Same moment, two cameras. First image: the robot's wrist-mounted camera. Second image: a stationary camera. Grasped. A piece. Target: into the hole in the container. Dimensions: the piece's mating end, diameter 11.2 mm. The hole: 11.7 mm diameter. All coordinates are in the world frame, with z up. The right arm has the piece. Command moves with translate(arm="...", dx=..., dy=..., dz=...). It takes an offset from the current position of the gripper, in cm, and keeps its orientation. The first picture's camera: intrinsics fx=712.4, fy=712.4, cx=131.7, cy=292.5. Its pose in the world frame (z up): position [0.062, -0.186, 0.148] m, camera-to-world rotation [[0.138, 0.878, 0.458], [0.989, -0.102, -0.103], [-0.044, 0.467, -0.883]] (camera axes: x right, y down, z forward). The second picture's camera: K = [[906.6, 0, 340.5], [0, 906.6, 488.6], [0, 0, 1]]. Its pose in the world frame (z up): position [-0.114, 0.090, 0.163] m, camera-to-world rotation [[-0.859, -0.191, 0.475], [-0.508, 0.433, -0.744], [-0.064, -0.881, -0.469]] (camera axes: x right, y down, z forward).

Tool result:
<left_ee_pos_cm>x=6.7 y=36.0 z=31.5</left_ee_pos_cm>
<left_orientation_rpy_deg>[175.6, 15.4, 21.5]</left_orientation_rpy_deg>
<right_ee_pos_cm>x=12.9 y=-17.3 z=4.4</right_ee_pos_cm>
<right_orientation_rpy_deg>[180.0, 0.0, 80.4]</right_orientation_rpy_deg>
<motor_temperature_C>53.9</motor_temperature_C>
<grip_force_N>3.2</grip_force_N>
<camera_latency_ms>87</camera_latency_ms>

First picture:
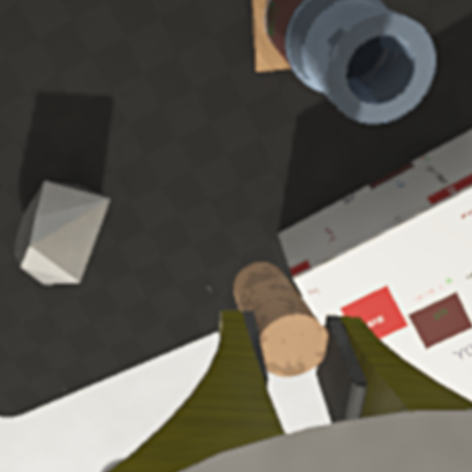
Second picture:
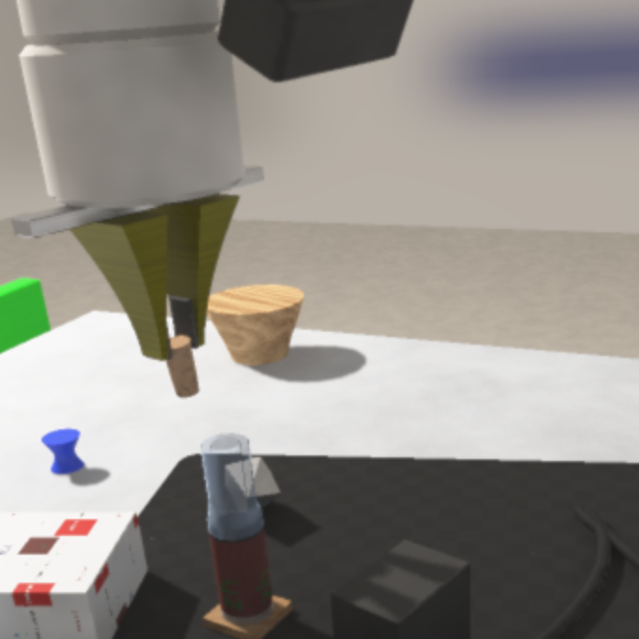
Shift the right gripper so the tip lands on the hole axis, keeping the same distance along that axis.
translate(arm="right", dx=-3.6, dy=2.4, dz=0.0)

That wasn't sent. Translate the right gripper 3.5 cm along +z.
translate(arm="right", dx=0.0, dy=0.0, dz=3.5)
